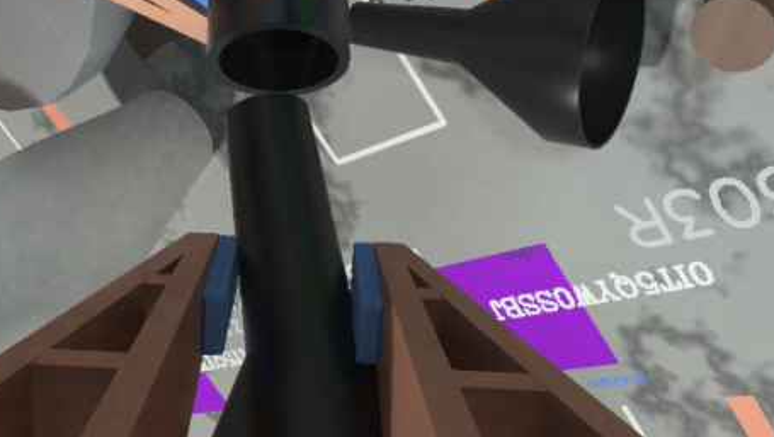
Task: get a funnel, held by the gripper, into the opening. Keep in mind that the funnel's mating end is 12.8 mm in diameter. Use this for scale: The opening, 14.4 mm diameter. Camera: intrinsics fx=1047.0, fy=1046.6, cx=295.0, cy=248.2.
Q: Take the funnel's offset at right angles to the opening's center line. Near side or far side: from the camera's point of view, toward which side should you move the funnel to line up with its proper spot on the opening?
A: Near side
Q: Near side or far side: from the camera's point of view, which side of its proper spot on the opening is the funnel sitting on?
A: Far side
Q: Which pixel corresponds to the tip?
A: (266, 114)
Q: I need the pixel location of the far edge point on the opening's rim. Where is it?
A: (278, 91)
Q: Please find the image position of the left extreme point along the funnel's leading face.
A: (224, 119)
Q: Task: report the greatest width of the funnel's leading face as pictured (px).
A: 85 px
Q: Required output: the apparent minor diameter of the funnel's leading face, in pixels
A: 41 px
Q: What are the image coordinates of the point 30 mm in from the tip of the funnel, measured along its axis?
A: (304, 353)
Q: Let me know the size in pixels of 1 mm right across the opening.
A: 8.3
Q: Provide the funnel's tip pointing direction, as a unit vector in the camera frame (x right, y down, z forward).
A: [-0.15, -0.92, 0.36]
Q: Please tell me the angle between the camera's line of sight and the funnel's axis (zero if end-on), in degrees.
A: 61°
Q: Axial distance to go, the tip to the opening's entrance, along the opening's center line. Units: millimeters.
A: 5.7 mm
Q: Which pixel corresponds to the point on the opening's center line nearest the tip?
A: (278, 104)
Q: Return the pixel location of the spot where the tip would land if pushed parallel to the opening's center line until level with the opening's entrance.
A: (266, 73)
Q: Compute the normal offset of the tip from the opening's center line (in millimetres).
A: 2.9 mm
